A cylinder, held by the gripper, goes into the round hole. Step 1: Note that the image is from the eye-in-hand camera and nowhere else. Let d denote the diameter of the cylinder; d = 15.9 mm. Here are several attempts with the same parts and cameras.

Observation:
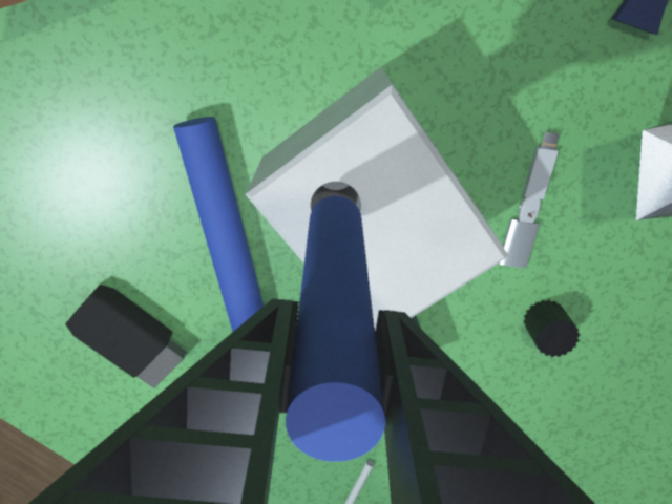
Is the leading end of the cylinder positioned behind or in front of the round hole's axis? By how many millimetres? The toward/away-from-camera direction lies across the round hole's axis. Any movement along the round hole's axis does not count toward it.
0 mm

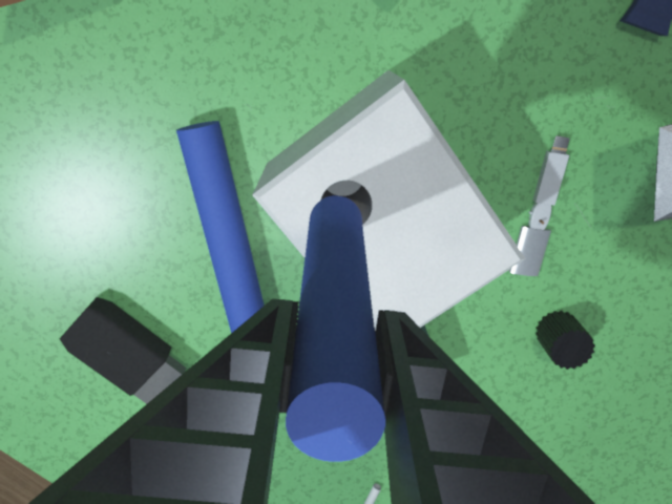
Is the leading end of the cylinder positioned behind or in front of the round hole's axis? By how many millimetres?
2 mm behind

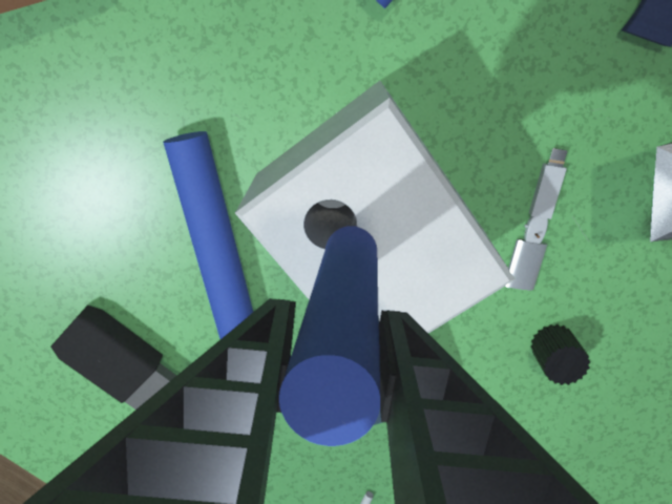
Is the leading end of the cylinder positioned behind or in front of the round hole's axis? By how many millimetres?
8 mm behind

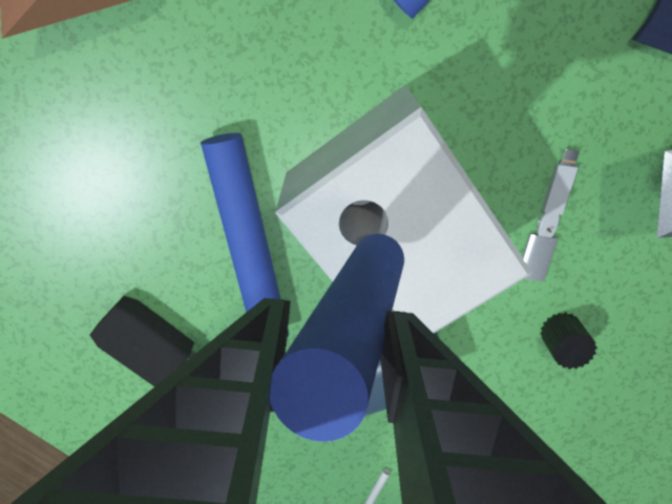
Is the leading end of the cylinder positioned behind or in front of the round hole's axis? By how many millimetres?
6 mm behind

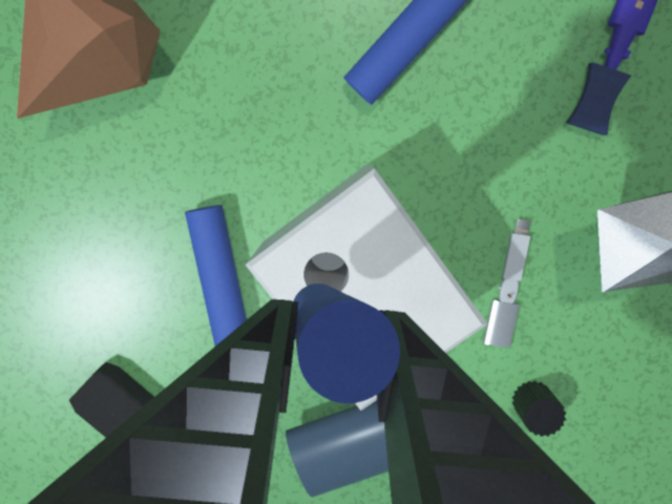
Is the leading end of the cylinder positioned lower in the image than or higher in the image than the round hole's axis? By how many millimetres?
4 mm lower

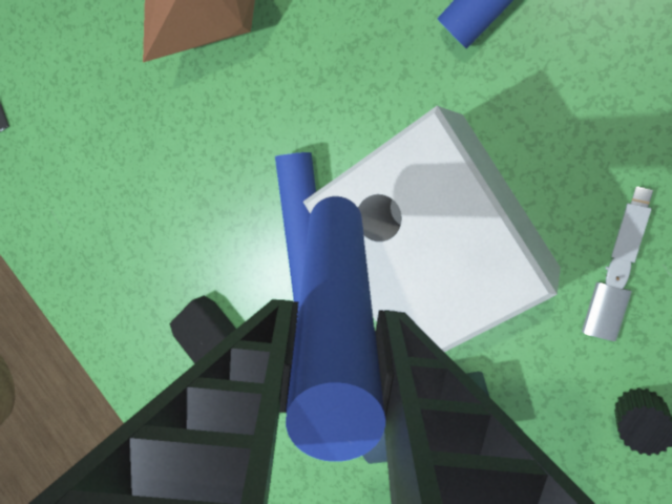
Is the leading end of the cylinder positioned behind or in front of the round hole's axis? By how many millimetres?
4 mm behind

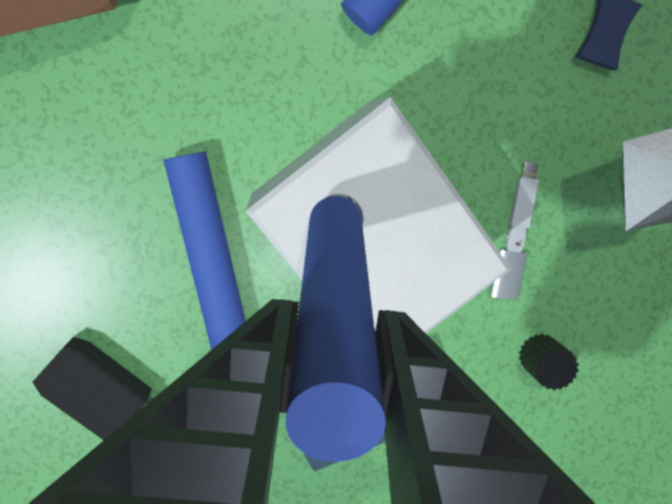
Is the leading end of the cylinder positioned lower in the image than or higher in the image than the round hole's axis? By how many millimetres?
1 mm higher

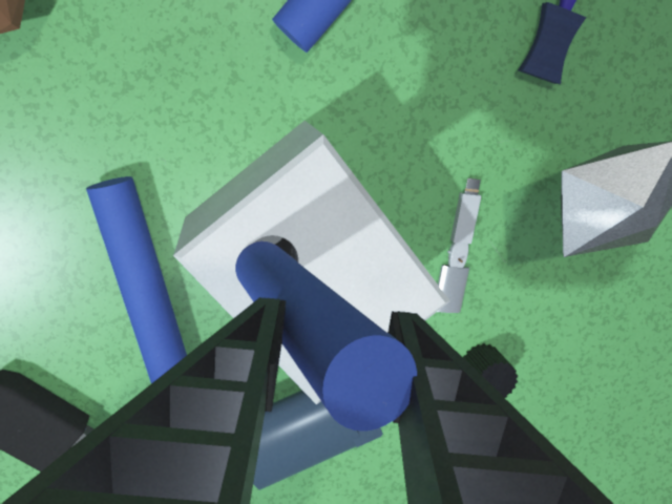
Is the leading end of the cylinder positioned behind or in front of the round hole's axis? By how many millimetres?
1 mm behind
